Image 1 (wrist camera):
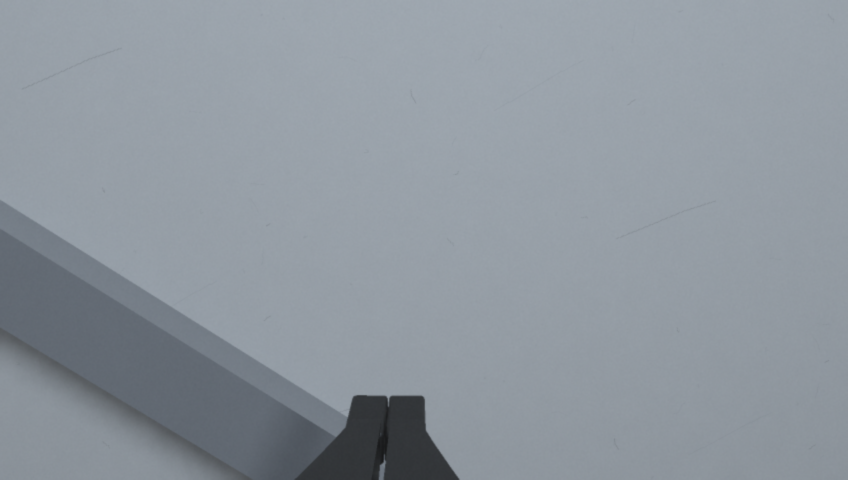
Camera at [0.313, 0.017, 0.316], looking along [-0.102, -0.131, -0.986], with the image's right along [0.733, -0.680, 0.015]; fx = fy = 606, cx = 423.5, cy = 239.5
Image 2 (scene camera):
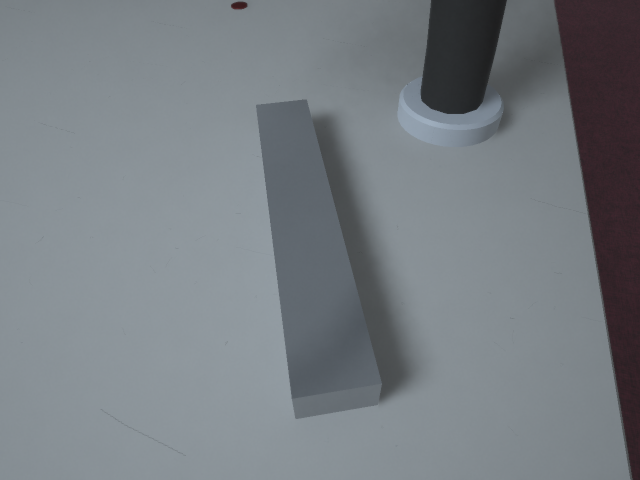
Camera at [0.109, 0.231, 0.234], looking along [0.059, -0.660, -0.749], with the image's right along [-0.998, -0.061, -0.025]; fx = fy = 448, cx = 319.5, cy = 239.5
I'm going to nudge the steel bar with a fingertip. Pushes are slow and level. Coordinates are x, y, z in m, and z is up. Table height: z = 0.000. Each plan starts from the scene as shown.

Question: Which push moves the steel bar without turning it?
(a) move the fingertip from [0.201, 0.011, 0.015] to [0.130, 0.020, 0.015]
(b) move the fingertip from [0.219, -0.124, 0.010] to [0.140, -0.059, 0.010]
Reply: (a)

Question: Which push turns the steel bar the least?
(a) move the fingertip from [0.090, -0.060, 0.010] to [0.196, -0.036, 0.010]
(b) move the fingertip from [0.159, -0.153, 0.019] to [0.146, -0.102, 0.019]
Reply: (b)

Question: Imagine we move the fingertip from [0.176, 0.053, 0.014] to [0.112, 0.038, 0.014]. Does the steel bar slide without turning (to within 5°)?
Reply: No.

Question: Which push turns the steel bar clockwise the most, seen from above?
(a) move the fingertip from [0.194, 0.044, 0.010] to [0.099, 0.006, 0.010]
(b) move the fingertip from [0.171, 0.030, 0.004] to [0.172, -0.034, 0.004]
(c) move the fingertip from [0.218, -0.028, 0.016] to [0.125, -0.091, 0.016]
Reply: (c)

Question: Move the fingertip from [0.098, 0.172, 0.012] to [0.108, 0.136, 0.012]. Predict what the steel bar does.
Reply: It slides along with almost no turn.
